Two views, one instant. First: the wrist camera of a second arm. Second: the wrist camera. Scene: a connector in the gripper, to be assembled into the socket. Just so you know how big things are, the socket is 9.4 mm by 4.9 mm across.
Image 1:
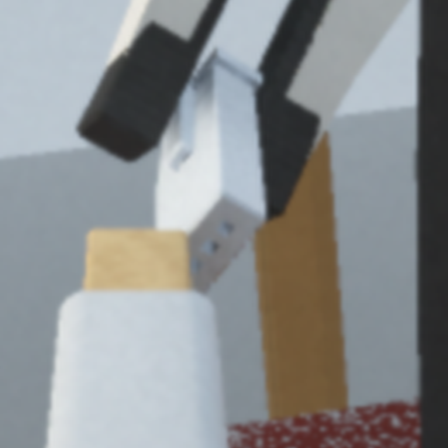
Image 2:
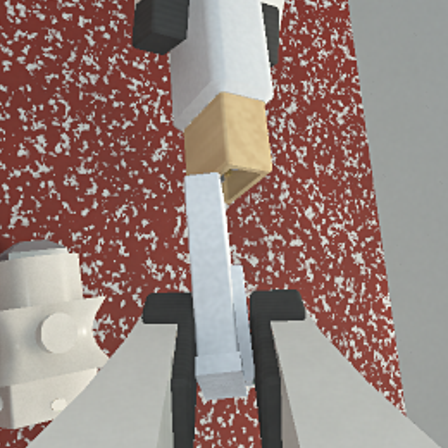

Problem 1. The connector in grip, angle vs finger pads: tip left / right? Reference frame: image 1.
Right
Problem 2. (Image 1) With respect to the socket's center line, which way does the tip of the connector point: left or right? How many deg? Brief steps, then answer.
Tip at [210, 247]
20 mm back along its center line: [206, 128]
If it were straight, that would be at [199, 144]
The difference has a component of 6.9 px right
At about 11.27 px/mm, that's 6.9 / 11.27 = 0.6 mm
Its rear end leans asin(0.6 / 20) = 2° that way, so its tip points left
Answer: 2 degrees left
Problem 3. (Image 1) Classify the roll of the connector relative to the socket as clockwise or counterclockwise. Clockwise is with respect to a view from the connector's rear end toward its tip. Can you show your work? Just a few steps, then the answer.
Across its tip, its midline runs from [185, 232] to [233, 261]
Matched to the socket, that would run from [180, 246] to [239, 247]
So it's rolled about 34° counterclockwise
Answer: Counterclockwise
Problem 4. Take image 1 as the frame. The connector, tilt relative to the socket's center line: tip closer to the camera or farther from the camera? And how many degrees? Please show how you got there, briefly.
Tip at [210, 247]
20 mm back along its center line: [206, 128]
If it were straight, that would be at [199, 144]
The difference has a component of 15.0 px closer to the camera
At about 10.38 px/mm, that's 15.0 / 10.38 = 1.4 mm
Its rear end leans asin(1.4 / 20) = 4° that way, so its tip points farther from the camera
Answer: 4 degrees farther
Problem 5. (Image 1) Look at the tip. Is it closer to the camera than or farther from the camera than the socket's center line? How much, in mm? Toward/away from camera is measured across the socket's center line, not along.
2.4 mm closer
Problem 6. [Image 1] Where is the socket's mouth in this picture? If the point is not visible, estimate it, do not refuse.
[137, 297]
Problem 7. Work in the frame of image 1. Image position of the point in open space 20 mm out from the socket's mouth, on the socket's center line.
[137, 185]
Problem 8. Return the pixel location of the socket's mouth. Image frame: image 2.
[229, 185]
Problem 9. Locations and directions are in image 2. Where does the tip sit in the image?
[204, 190]
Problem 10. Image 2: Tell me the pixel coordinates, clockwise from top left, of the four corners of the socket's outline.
[198, 196], [230, 167], [262, 173], [227, 201]
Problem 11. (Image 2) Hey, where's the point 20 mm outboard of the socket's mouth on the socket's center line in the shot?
[242, 329]
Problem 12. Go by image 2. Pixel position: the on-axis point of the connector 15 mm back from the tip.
[214, 299]
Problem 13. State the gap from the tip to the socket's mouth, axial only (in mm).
2.9
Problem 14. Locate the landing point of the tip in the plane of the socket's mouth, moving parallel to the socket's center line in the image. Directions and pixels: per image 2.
[203, 170]
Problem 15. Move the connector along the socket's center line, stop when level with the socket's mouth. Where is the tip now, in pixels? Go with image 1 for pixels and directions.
[211, 265]
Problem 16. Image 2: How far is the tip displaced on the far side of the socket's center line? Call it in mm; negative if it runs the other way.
-5.2
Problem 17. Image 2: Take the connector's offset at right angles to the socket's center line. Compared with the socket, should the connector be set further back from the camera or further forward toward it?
Further back
